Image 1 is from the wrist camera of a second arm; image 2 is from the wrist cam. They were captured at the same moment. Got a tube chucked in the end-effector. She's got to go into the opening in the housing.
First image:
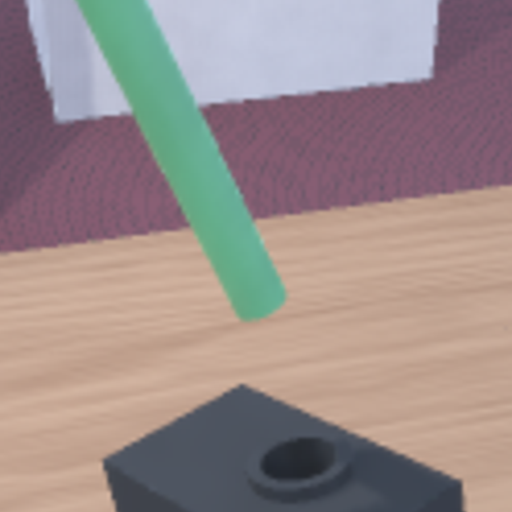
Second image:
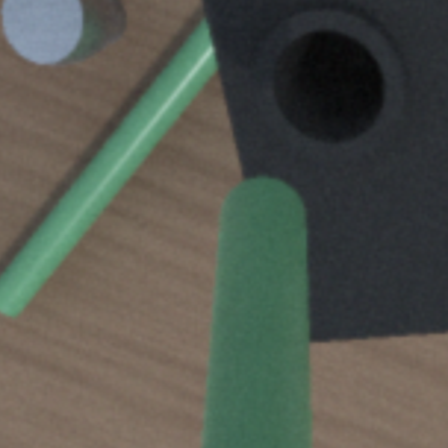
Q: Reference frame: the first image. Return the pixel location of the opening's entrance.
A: (299,458)

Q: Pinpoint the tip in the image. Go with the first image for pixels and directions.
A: (261,303)

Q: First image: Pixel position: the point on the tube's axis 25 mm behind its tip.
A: (203,185)

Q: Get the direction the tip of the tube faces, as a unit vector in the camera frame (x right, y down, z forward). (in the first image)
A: [0.38, 0.73, 0.57]

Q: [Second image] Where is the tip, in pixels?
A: (262,217)

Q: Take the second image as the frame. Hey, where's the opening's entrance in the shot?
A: (328,87)

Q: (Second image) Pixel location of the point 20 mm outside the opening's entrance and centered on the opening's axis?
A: (291,140)

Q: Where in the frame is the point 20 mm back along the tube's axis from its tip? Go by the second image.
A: (261,293)

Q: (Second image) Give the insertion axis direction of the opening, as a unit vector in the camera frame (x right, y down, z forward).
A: [0.21, -0.55, 0.81]

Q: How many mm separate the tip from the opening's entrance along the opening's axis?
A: 30 mm

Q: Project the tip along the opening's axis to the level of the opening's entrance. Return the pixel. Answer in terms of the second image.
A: (320,131)

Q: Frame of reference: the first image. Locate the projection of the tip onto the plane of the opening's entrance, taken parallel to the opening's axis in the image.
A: (289,444)

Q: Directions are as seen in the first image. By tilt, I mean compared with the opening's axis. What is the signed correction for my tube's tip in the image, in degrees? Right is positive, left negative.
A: -13°

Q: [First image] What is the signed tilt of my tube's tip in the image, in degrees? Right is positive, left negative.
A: 13°

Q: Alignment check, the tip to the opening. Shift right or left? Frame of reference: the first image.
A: right

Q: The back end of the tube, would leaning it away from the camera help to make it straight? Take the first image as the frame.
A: Yes

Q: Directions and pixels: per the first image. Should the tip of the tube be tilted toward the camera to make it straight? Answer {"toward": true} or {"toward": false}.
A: {"toward": true}

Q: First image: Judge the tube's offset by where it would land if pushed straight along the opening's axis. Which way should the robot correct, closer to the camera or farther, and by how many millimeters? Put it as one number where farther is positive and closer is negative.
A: -6 mm

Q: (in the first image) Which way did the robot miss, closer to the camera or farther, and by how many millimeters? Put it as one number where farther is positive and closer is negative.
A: +6 mm
